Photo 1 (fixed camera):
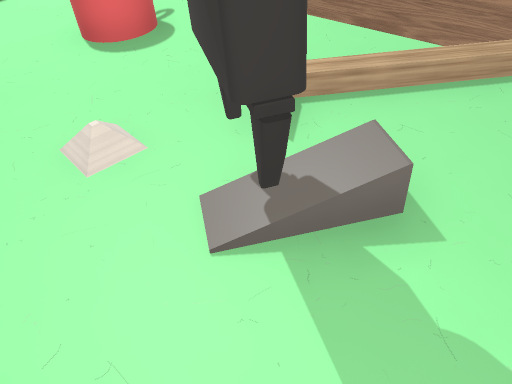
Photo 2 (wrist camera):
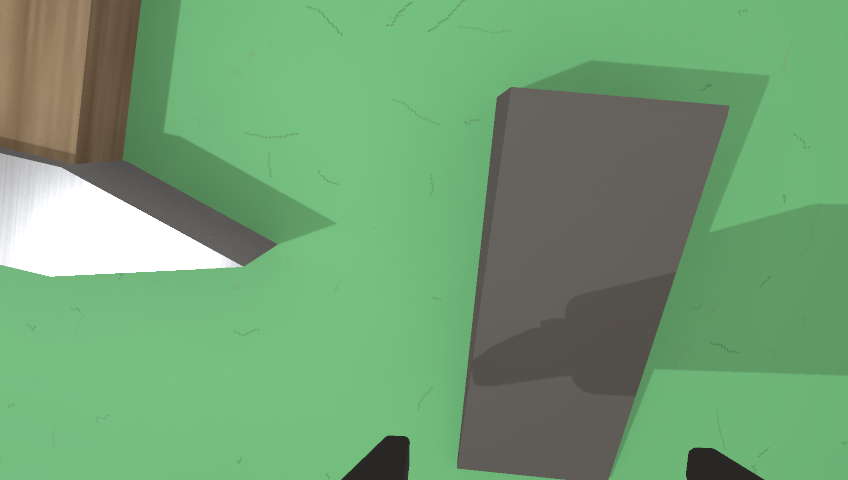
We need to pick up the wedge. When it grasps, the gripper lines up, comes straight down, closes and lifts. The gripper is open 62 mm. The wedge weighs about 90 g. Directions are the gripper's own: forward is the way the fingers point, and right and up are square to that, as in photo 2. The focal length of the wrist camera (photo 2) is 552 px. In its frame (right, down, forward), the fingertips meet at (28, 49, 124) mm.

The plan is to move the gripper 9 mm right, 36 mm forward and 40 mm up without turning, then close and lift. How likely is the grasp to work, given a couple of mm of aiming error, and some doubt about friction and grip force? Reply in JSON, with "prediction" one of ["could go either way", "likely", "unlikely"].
{"prediction": "likely"}
